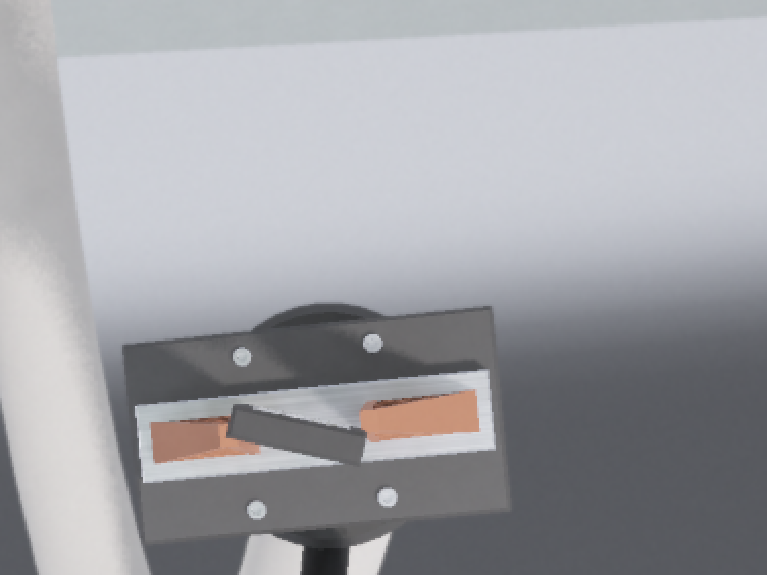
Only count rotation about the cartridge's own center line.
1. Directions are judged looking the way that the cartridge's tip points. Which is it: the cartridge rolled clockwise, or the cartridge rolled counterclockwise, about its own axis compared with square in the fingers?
Counterclockwise
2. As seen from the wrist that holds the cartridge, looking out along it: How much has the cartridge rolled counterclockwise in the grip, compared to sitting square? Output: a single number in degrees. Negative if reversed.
18
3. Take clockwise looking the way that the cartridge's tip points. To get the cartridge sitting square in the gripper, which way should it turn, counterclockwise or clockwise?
Clockwise
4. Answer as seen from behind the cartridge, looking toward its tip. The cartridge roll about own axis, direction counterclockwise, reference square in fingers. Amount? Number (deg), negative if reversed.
18
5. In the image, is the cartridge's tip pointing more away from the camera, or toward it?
Toward
